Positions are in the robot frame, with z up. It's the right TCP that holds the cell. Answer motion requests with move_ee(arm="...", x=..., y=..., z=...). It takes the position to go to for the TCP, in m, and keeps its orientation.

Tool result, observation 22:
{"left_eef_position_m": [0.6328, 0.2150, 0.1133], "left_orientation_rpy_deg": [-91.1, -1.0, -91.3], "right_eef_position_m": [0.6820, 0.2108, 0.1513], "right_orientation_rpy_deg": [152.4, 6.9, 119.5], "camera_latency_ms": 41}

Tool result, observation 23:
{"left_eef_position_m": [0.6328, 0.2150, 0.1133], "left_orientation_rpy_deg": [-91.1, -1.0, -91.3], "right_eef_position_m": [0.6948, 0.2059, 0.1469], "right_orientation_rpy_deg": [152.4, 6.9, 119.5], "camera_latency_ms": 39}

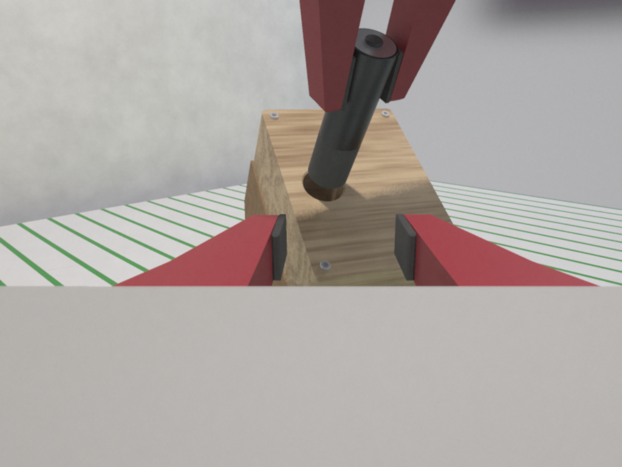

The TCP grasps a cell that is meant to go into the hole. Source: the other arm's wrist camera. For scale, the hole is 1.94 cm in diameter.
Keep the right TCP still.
move_ee(arm="right", x=0.6948, y=0.2059, z=0.1469)
